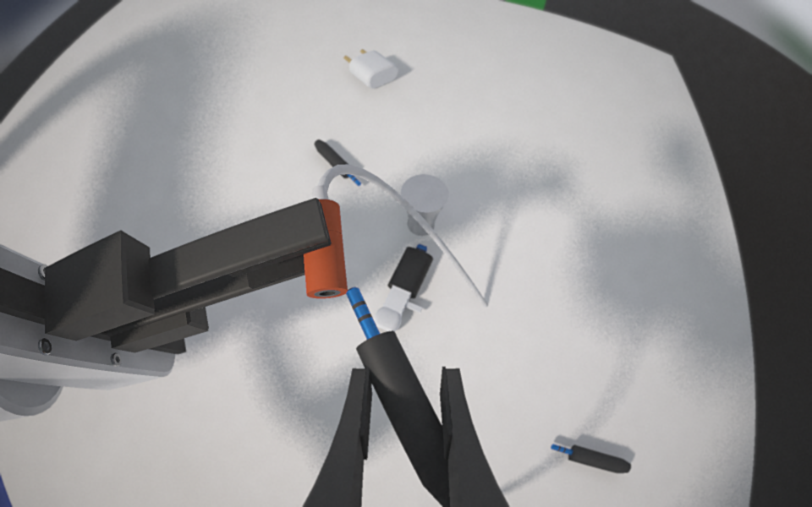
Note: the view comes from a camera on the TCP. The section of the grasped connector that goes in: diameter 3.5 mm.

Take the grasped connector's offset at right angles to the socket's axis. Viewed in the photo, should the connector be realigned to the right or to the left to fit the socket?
Left

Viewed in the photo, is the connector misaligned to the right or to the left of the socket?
Right

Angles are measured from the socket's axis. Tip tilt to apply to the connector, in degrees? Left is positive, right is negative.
-17°

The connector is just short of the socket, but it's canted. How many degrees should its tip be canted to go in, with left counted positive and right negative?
-17°

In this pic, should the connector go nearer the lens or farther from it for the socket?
Farther

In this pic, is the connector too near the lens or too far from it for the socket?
Too near

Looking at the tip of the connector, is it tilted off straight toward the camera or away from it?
Away
